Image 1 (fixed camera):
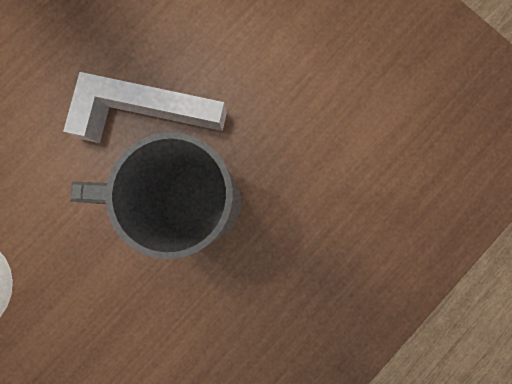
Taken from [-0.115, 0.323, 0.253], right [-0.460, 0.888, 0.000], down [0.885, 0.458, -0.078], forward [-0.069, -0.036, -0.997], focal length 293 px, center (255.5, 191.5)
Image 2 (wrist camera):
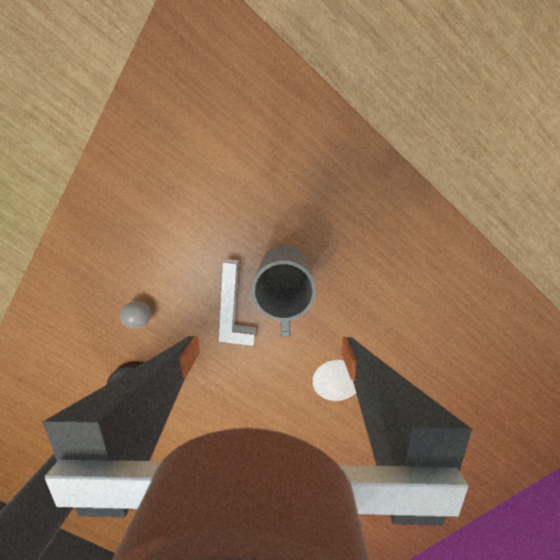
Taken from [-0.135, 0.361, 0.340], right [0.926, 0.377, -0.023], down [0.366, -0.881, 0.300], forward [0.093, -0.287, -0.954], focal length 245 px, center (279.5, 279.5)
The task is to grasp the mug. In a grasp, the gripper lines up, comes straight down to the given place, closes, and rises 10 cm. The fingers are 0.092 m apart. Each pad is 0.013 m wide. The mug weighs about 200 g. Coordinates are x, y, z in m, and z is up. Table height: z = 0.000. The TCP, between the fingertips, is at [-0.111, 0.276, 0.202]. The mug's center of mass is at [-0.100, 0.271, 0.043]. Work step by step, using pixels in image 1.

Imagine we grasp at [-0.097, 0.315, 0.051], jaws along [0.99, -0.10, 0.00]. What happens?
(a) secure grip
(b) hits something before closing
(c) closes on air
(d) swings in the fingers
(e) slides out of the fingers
Open fingertips: [195, 290] and [269, 176]
Their height above the table: 0.051 m
Way in: clear.
The fingers overlap it by 0.046 m from their tips.
They meet a corner or a slope.
That's too steep for friction to hold.
Answer: e
